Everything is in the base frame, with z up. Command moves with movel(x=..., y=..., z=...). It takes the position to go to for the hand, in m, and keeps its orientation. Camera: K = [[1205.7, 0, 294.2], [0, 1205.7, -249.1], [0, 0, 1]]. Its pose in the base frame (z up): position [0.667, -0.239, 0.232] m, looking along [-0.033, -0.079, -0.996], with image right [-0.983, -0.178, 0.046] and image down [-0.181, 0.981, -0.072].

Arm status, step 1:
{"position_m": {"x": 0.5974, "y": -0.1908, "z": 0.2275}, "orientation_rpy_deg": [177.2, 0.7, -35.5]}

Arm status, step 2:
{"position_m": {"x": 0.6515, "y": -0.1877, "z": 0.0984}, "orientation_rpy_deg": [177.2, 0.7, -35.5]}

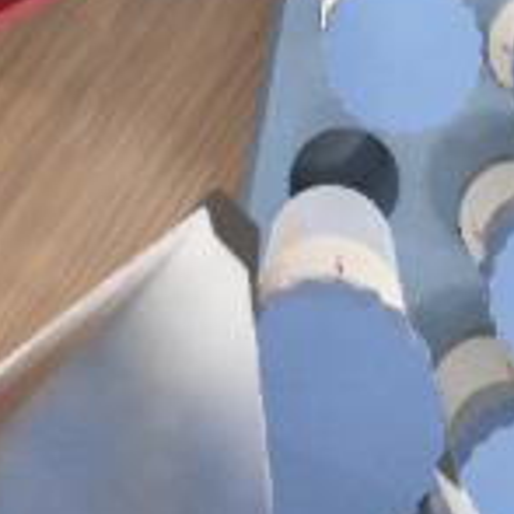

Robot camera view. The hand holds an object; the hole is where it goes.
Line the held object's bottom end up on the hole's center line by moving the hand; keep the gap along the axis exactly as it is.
movel(x=0.6479, y=-0.1903, z=0.0984)
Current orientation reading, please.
[177.2, 0.7, -35.5]
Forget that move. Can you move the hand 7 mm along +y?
movel(x=0.6515, y=-0.1807, z=0.0984)
